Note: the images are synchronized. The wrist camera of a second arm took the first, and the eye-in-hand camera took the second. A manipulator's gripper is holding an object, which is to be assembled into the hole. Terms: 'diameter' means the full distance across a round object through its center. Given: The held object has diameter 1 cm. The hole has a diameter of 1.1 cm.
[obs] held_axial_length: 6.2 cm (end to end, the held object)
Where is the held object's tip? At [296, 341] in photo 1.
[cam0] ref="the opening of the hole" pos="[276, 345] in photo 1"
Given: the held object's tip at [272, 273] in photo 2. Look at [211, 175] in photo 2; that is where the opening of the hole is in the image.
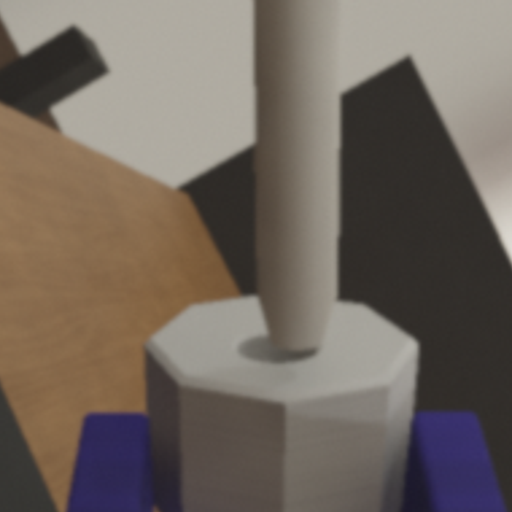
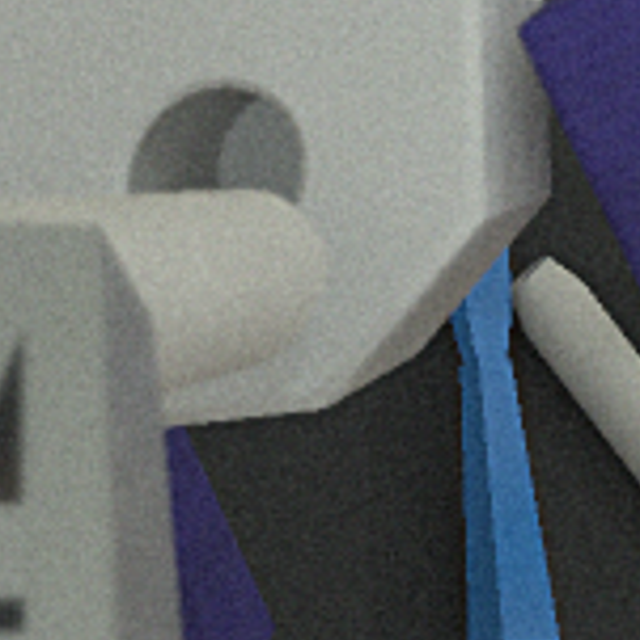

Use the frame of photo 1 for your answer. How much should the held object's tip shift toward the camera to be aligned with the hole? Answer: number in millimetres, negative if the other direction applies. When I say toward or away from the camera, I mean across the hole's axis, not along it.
-7.4

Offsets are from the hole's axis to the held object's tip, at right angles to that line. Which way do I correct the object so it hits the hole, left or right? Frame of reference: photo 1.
left

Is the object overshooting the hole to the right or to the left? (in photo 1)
right

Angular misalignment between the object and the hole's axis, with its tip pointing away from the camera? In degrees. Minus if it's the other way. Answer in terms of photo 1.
-3

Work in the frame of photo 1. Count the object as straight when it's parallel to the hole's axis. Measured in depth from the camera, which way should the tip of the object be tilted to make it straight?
Away from the camera

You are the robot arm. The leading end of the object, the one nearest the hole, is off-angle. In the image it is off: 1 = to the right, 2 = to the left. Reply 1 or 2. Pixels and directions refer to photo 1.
1

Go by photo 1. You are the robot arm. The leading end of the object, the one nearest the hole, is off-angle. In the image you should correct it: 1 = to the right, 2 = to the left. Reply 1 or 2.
2
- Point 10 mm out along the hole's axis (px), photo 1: [278, 274]
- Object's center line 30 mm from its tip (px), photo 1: [296, 95]
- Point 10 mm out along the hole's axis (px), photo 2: [155, 184]
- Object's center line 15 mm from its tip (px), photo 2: [176, 288]
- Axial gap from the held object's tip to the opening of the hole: 3.7 mm
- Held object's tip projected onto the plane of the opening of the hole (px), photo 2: [290, 267]
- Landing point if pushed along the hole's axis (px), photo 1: [296, 367]

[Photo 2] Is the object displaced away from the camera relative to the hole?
No
